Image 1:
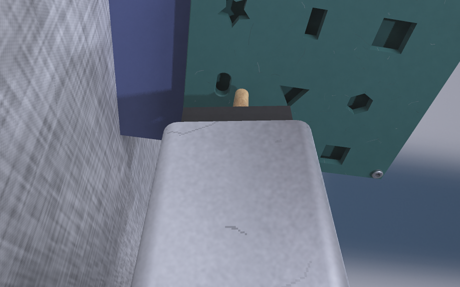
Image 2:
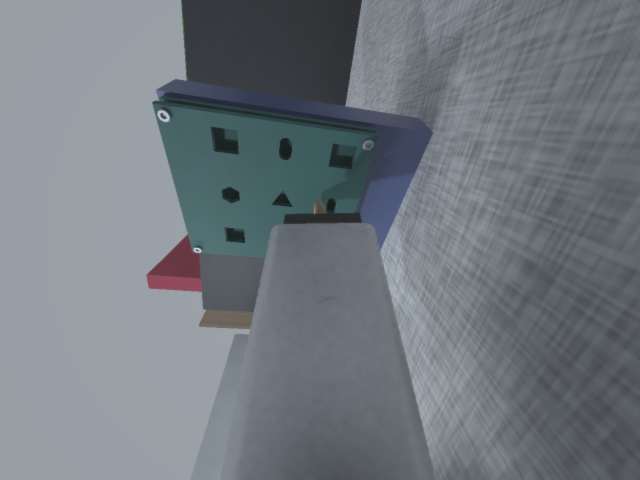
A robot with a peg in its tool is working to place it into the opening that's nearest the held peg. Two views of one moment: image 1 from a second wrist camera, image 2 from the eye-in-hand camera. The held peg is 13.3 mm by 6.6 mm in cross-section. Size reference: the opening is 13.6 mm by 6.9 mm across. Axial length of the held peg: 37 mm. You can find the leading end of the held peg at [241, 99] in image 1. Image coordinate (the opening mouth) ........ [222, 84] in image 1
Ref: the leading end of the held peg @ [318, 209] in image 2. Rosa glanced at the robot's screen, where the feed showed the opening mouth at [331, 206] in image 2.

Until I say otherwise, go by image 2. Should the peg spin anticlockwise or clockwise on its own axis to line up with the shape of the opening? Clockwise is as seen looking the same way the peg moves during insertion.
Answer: clockwise

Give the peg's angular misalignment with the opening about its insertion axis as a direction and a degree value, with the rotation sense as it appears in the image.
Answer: anticlockwise 9.8 deg

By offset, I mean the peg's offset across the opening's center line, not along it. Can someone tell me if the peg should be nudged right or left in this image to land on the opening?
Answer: It should be nudged right.

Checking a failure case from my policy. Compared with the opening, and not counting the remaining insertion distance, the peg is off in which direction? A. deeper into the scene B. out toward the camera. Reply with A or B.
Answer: B

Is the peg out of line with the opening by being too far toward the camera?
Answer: Yes

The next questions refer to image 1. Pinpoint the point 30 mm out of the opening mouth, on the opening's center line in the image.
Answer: [219, 122]

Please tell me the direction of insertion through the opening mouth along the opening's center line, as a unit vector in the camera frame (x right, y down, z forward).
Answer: [0.02, -0.69, 0.73]

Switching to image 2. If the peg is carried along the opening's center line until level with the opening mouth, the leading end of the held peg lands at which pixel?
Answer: [318, 202]

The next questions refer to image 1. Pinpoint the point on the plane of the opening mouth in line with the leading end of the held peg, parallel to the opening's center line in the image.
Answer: [241, 90]
